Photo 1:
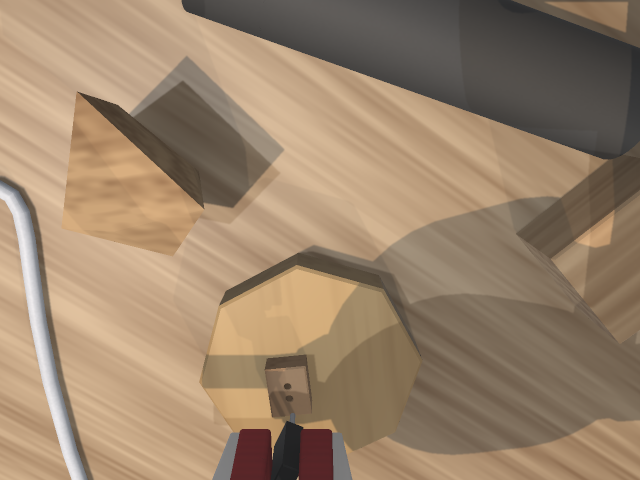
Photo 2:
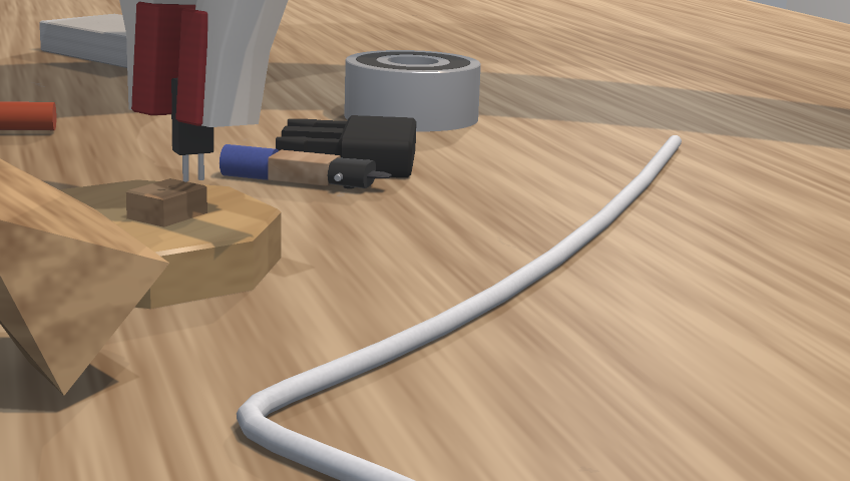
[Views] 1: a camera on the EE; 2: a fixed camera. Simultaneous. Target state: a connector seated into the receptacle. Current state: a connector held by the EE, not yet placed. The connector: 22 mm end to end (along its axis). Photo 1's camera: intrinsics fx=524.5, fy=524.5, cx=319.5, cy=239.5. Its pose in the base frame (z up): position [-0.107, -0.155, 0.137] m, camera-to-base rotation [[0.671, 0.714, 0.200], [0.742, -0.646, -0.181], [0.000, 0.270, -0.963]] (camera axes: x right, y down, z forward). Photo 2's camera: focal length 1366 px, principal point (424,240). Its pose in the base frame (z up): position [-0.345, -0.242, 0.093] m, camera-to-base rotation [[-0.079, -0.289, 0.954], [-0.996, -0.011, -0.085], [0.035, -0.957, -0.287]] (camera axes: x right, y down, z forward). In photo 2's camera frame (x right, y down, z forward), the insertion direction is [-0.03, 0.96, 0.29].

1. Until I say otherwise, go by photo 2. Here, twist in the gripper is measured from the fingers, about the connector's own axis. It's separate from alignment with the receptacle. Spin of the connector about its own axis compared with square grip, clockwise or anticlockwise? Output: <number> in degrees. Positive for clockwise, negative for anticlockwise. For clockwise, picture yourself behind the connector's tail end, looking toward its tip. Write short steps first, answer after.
Across its tip, its midline runs from (183,181) to (204,179)
Square in the fingers, that would run from (185,182) to (201,178)
So it's rolled about 24° clockwise
Answer: +24

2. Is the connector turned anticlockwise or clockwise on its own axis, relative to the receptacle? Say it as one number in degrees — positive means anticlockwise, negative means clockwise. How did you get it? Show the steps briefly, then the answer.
Across its tip, its midline runs from (183,181) to (204,179)
Matched to the receptacle, that would run from (186,182) to (200,178)
So it's rolled about 30° clockwise
Answer: -30

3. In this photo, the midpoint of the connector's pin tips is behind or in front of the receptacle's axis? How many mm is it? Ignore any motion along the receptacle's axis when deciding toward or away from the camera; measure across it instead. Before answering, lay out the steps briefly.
Photo 2: tip at (193,180), receptacle at (166,187)
Photo 1: tip at (290,420), receptacle at (288,392)
Let g be the gap along the axis, d the offset away from photo 2's camera, and s the offset to the right in photo 2
s ≈ 5.7 mm
In photo 2 it looks 1.6 mm out along the axis: 0.97 g + 0.25 d = 1.6
In photo 1 it looks 1.2 mm across the axis (right is positive): 0.81 d - 0.59 s = 1.2
Solving: g = 0.2 mm, d = 5.6 mm
Answer: 5.6 mm behind

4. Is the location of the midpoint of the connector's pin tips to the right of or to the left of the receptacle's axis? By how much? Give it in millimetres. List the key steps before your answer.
Tip at (193,180), receptacle at (166,187)
Gap along the axis ≈ 0.1 mm
Pushed straight in, it lands at (193,180)
Its miss has a component of 26.8 px to the right
Scale that way ≈ 4.67 px/mm
Offset = 26.8 / 4.67 = 5.7 mm
Answer: 5.7 mm right
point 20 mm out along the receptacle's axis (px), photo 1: (283,442)
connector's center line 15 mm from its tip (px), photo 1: (286,459)
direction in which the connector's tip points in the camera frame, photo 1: [0.00, -0.27, 0.96]
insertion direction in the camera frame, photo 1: [0.00, -0.27, 0.96]
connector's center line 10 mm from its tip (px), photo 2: (192,135)
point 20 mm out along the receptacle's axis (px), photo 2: (165,95)
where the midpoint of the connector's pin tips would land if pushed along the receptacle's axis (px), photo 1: (290,420)
